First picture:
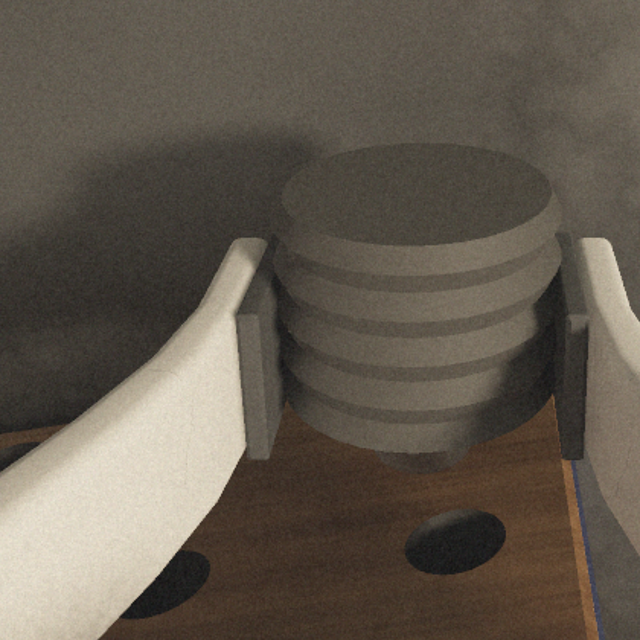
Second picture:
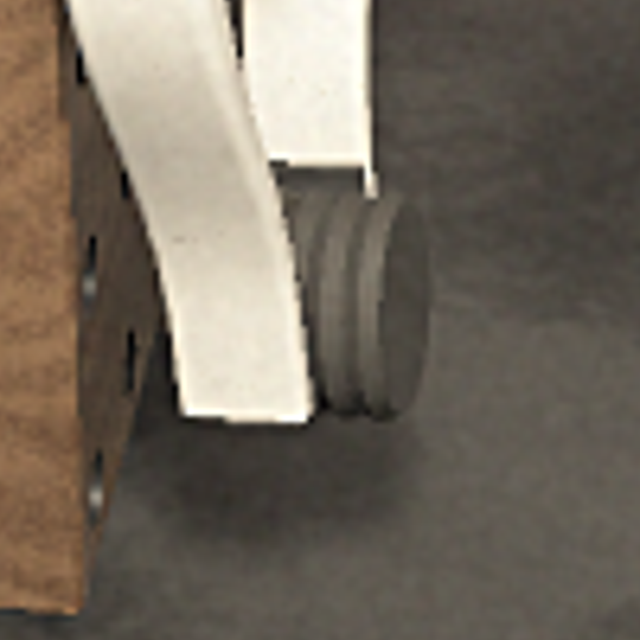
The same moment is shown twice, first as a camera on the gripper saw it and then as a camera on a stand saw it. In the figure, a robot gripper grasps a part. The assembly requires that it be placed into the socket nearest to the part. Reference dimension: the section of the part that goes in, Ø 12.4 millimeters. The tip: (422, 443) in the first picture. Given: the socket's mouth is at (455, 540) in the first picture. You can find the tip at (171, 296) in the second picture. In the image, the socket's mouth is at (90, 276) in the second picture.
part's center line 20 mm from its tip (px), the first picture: (419, 300)
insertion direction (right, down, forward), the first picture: [0.17, 0.96, 0.21]
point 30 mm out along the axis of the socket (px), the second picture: (299, 288)
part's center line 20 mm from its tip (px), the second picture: (305, 302)
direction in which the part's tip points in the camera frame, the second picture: [-0.88, -0.02, 0.47]
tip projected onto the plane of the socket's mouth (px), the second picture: (93, 292)
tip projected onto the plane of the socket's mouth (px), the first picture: (438, 524)
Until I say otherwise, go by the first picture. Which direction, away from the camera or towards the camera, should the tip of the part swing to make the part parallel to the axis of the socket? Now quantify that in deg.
8° towards
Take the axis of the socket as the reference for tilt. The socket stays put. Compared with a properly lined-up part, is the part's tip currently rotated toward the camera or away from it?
The tip is rotated 8° away from the camera.
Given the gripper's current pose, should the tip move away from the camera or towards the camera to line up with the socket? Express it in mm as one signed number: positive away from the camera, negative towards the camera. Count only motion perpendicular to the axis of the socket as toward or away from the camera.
-4.2
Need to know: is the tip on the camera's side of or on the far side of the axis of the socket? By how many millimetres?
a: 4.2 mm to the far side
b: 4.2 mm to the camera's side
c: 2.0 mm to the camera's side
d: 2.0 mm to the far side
a
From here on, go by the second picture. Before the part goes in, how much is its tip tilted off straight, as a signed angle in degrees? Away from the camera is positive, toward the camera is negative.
+11°
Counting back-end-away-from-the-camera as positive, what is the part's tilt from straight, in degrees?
-11 degrees
